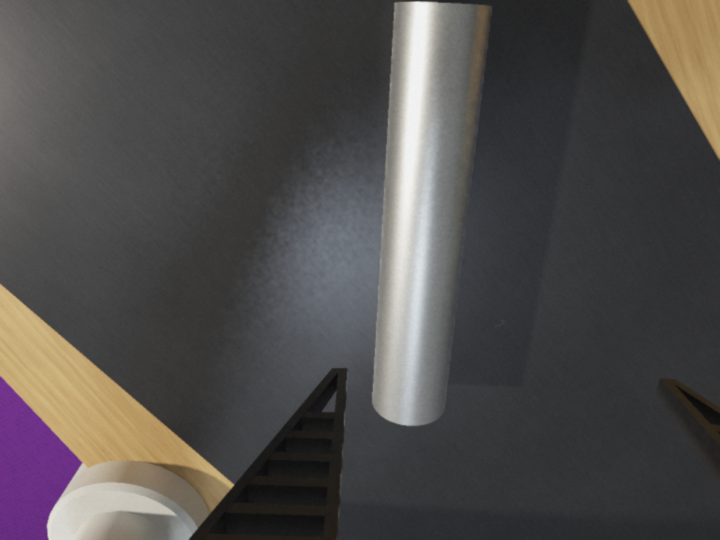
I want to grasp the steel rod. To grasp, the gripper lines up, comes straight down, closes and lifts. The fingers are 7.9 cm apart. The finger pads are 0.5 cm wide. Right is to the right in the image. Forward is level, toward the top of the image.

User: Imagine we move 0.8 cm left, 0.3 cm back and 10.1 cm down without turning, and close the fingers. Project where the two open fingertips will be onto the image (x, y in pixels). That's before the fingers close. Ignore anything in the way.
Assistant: (336, 245) and (524, 251)

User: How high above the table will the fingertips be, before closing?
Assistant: 3.5 cm

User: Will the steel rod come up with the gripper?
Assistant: No.
